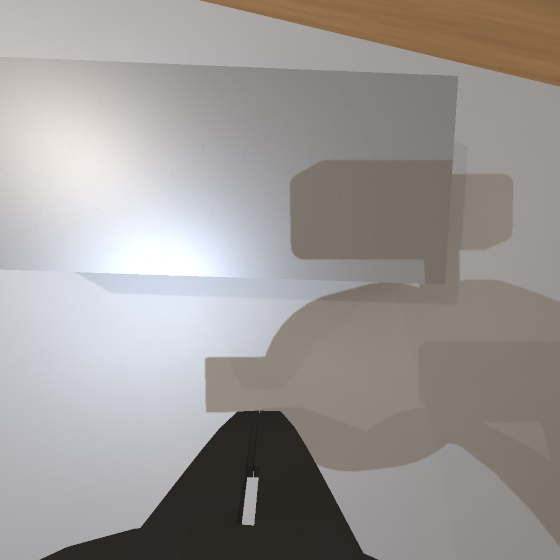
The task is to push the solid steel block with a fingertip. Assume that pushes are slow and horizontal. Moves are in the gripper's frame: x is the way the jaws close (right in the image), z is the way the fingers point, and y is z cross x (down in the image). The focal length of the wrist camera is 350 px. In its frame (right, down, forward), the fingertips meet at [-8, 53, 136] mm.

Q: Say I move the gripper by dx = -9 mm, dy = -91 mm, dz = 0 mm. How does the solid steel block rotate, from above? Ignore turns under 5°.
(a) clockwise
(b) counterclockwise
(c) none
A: c

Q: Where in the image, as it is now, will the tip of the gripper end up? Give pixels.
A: [232, 176]

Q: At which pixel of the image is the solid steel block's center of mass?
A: [231, 185]

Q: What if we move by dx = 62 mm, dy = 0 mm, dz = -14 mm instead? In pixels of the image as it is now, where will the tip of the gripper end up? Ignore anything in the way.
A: [435, 431]
